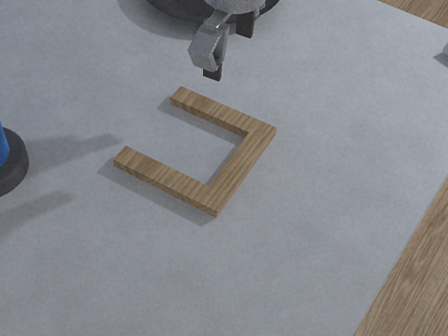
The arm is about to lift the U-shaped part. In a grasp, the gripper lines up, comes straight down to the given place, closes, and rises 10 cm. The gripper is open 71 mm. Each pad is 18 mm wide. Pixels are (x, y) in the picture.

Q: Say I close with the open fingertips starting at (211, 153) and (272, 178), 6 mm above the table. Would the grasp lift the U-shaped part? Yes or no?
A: Yes
